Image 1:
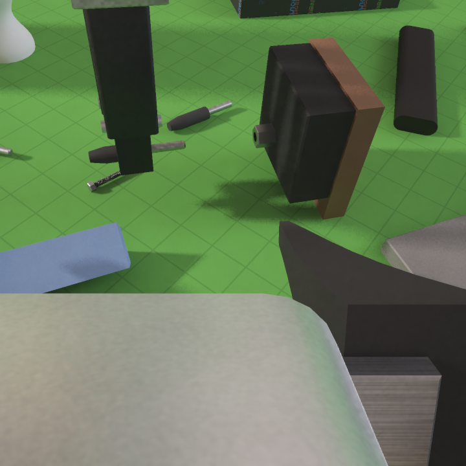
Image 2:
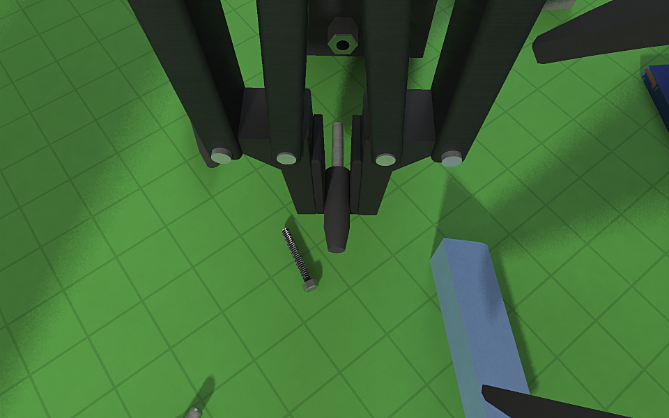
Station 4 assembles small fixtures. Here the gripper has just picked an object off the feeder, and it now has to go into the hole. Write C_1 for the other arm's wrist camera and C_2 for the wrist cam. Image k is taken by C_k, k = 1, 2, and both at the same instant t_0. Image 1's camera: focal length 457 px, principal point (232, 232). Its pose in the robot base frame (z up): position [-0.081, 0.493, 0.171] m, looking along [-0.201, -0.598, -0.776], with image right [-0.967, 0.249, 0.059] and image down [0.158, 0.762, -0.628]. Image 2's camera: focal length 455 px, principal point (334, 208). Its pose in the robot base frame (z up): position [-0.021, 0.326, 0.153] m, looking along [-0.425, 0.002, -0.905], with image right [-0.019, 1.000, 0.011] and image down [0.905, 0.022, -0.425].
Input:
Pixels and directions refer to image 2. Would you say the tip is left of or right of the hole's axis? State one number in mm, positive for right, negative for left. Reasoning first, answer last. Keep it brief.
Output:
Tip at (338, 124), hole at (342, 45)
Gap along the axis ≈ 34.0 mm
Pushed straight in, it lands at (339, 46)
Its miss has a component of 3.2 px left
Scale that way ≈ 2.78 px/mm
Offset = 3.2 / 2.78 = 1.2 mm
Answer: -1.2
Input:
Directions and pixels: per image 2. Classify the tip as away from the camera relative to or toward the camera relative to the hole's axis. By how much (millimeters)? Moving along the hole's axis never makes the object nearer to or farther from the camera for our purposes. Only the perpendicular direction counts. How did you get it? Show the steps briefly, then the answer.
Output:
Image 2: tip at (338, 124), hole at (342, 45)
Image 1: tip at (185, 144), hole at (255, 136)
Let g be the gap along the axis, d the offset away from image 2's camera, and s the offset to the right in image 2
s ≈ -1.1 mm
In image 2 it looks 24.3 mm out along the axis: 0.71 g + 0.71 d = 24.3
In image 1 it looks 33.0 mm out along the axis: 0.96 g + 0.18 d - 0.21 s = 33.0
Solving: g = 34.1 mm, d = 0.1 mm
Answer: Away, 0.1 mm
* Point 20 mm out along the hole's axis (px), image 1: (214, 141)
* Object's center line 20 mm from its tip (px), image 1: (142, 150)
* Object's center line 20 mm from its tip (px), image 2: (337, 177)
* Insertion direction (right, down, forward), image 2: [0.02, -0.91, 0.42]
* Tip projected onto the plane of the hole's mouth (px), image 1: (254, 136)
